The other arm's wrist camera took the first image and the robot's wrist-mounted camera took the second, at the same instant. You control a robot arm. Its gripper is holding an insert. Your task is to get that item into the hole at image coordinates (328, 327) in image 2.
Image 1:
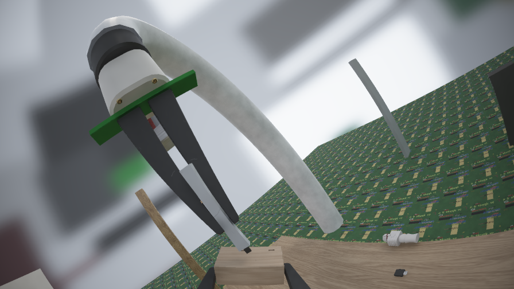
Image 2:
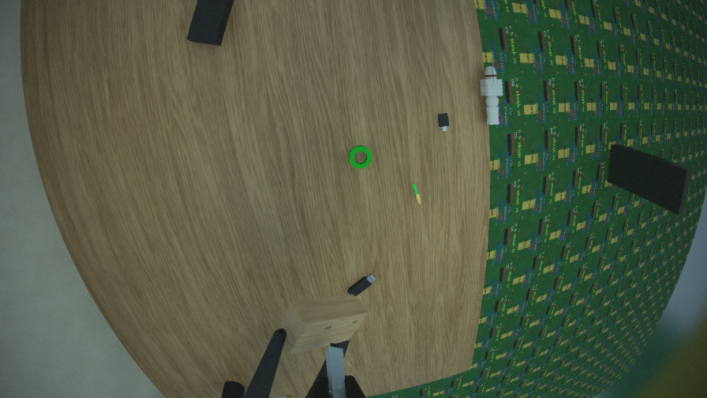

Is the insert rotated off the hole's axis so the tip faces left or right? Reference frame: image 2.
right

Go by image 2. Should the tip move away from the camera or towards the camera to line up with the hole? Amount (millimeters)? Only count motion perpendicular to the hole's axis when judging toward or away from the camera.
towards, 10.7 mm

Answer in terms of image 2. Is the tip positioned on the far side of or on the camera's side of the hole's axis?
far side

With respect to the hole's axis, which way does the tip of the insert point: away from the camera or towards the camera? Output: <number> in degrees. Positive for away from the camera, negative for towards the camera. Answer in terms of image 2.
24.7

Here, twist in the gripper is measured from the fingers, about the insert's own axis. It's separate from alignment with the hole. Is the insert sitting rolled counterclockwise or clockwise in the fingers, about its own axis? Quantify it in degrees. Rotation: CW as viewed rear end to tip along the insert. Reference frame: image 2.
Hard to tell from this view: probably between 33.0 degrees clockwise and 27.0 degrees counterclockwise. I'd look again from closer, or from another side.

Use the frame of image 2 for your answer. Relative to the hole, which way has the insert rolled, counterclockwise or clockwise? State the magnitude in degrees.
Can't tell exactly from this view: somewhere between 43.0 degrees clockwise and 17.0 degrees counterclockwise. A closer look or another angle would help.
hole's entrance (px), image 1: (242, 250)
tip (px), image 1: (249, 252)
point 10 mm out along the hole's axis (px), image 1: (241, 238)
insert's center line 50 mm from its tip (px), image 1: (201, 190)
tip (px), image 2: (333, 343)
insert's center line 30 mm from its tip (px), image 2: (337, 388)
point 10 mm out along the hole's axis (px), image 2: (338, 342)
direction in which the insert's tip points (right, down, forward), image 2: [-0.10, -0.34, 0.94]
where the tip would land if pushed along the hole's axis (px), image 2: (328, 337)
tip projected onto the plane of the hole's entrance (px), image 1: (249, 258)
